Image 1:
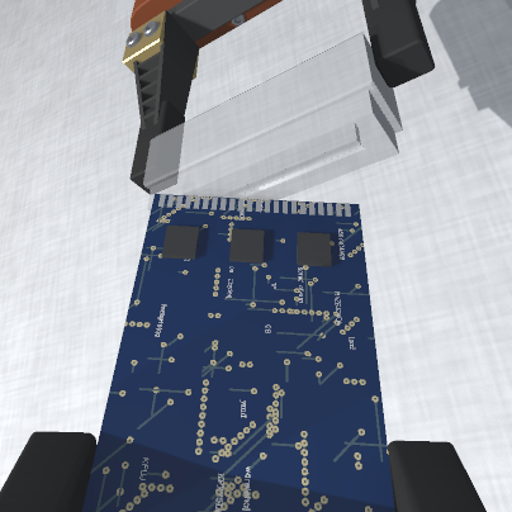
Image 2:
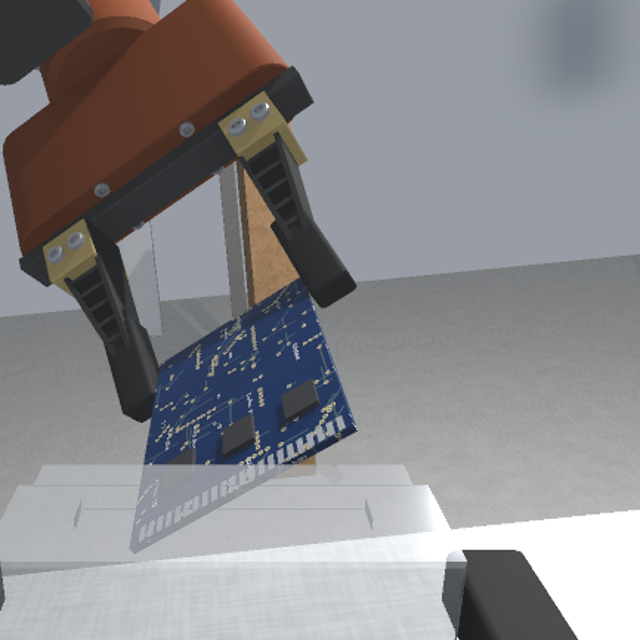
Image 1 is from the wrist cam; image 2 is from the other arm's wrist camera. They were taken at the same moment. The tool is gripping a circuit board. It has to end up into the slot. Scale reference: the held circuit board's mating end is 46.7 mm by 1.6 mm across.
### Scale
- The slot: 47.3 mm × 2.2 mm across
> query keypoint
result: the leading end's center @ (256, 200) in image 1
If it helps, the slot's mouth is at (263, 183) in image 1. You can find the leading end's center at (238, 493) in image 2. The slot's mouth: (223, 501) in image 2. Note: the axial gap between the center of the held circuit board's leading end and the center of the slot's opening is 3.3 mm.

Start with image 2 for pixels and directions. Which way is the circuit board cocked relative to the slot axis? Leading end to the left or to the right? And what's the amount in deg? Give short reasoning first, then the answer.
Leading end at (238, 493)
50 mm back along its center line: (232, 353)
If it were straight, that would be at (234, 368)
The difference has a component of 1.7 px to the left
At about 4.01 px/mm, that's 1.7 / 4.01 = 0.4 mm
Its back end leans asin(0.4 / 50) = 0° that way
=> 0°

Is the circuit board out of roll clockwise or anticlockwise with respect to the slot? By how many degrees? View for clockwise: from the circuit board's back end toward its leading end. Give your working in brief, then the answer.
Across its leading end, its midline runs from (133, 551) to (353, 429)
Matched to the slot, that would run from (106, 493) to (371, 492)
So it's rolled about 34° clockwise
=> 34° clockwise

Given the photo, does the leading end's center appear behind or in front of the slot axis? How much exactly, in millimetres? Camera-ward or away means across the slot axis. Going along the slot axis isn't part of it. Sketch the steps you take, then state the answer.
Image 2: leading end at (238, 493), slot at (223, 501)
Image 1: leading end at (256, 200), slot at (263, 183)
Let g be the gap along the axis, d the offset away from image 2's camera, and s the offset to the right in image 2
s ≈ 2.7 mm
In image 2 it looks 1.3 mm out along the axis: 0.6 g - 0.8 d + 0.02 s = 1.3
In image 1 it looks 3.9 mm out along the axis: 0.77 g + 0.54 d + 0.32 s = 3.9
Solving: g = 3.3 mm, d = 0.9 mm
=> 0.9 mm behind

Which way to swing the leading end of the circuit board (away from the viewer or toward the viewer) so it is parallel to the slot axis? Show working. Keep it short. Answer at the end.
Leading end at (238, 493)
50 mm back along its center line: (232, 353)
If it were straight, that would be at (234, 368)
The difference has a component of 15.4 px toward the viewer
At about 3.68 px/mm, that's 15.4 / 3.68 = 4.2 mm
Its back end leans asin(4.2 / 50) = 5° that way, so its leading end points away from the viewer
=> toward
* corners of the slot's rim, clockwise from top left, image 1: (181, 213), (357, 142), (361, 148), (186, 218)
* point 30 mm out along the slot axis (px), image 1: (264, 302)
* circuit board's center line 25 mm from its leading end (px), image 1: (250, 294)
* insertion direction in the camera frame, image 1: [0.03, -0.79, 0.61]
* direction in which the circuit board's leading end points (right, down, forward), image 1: [0.07, -0.74, 0.67]
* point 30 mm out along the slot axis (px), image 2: (223, 411)
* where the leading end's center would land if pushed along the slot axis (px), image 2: (239, 505)
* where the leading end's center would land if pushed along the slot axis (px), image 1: (256, 189)

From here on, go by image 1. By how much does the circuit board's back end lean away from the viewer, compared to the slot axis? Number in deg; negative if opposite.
-4

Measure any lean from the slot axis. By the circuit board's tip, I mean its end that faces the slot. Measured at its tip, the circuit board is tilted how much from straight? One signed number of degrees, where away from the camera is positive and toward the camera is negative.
+4°

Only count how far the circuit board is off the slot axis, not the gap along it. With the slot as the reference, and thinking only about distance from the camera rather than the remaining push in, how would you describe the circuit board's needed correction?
Closer to the camera
